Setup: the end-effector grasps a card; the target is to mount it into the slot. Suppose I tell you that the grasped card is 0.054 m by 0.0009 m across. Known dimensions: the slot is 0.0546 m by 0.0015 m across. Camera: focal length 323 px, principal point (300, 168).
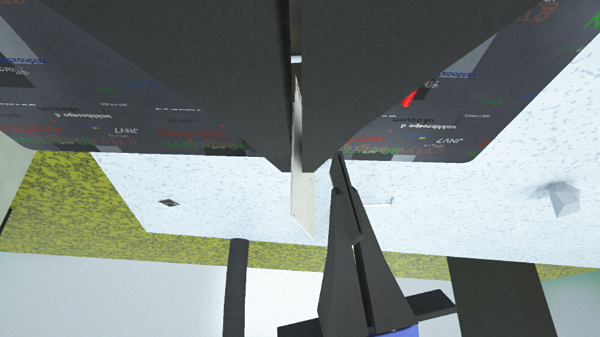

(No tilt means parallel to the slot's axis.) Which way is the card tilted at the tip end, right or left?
Right
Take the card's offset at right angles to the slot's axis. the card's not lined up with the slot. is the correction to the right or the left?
to the right
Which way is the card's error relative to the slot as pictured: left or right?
Left
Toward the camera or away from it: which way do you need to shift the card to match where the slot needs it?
Away
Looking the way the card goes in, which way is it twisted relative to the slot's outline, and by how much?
Clockwise, 13°
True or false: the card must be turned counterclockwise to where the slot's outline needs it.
True
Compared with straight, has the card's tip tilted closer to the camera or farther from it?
Farther from the camera.
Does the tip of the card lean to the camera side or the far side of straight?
It leans to the far side, by 5°.
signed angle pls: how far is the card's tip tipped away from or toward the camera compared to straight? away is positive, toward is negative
+5°
